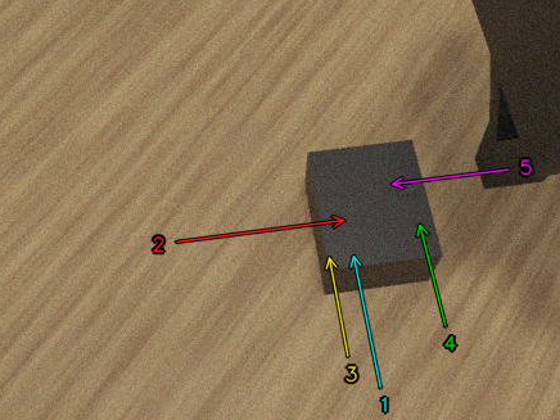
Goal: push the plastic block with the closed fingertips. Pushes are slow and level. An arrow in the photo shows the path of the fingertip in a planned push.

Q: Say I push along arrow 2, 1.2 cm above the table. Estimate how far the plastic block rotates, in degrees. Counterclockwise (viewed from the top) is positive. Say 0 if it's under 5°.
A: 0
